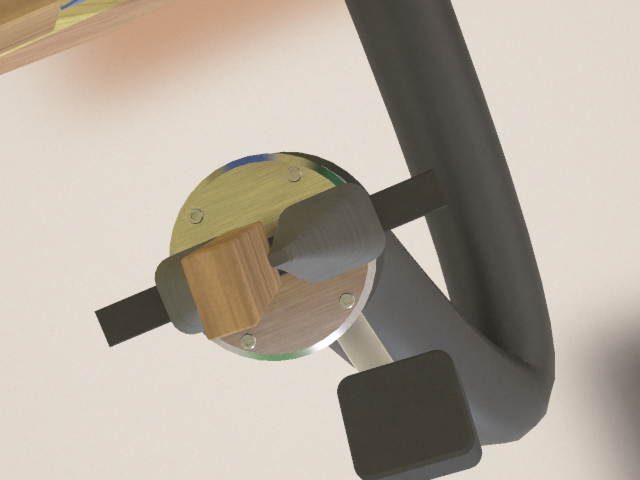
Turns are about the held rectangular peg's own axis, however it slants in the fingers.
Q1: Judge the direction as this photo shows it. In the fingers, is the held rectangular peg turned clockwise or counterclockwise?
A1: clockwise
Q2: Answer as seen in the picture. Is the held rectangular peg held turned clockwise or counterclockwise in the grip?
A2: clockwise
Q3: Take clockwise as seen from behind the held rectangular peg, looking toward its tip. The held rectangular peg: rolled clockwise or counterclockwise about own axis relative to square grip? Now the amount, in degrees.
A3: counterclockwise, 5 degrees
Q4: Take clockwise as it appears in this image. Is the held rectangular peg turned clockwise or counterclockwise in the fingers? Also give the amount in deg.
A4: clockwise, 5 degrees
